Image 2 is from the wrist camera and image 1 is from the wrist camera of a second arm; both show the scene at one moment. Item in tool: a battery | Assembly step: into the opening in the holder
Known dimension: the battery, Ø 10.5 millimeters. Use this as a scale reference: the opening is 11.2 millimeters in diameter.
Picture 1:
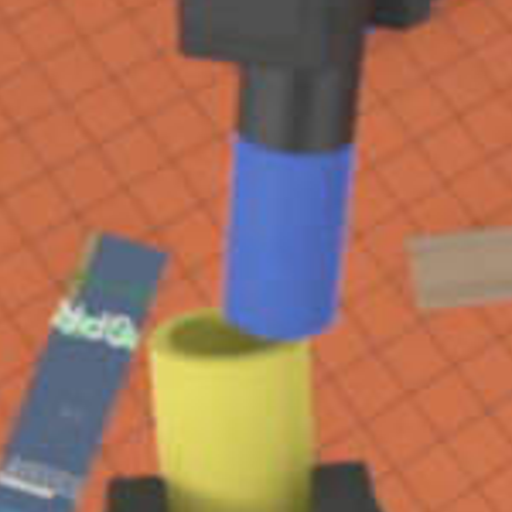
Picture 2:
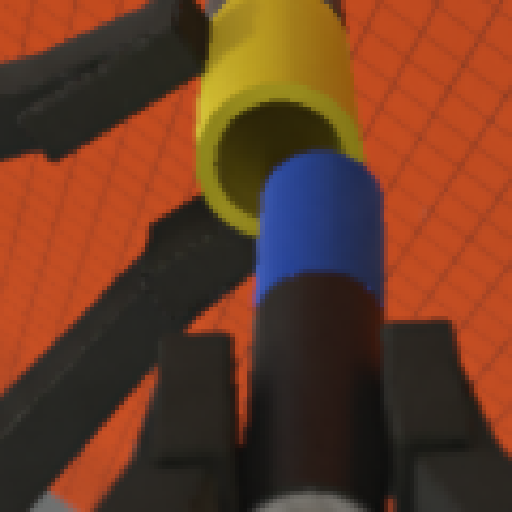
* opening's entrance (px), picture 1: (228, 333)
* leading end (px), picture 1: (278, 314)
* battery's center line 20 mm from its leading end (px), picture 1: (297, 109)
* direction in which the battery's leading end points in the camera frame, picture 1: [-0.11, 0.84, 0.54]
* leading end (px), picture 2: (323, 201)
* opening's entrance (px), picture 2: (280, 162)
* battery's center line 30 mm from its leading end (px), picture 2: (315, 418)
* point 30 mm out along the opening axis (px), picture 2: (285, 311)
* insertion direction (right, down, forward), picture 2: [-0.09, -0.42, 0.90]
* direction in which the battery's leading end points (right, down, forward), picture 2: [-0.04, -0.58, 0.82]
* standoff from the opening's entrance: 1.0 mm
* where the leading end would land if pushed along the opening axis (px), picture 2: (323, 196)
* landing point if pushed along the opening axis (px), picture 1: (278, 325)
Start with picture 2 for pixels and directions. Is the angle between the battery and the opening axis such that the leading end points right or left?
right
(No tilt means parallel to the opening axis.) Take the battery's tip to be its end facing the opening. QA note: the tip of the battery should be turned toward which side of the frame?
Left
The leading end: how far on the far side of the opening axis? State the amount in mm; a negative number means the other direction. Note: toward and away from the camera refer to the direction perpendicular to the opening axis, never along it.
3.4
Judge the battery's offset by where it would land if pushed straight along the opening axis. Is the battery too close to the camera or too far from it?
Too far
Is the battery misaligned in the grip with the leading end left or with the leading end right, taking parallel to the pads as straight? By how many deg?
right, 3°
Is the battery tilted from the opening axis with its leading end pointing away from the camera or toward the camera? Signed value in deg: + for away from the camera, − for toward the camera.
-10
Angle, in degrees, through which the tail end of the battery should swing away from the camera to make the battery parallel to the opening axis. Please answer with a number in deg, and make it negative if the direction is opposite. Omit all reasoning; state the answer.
-10
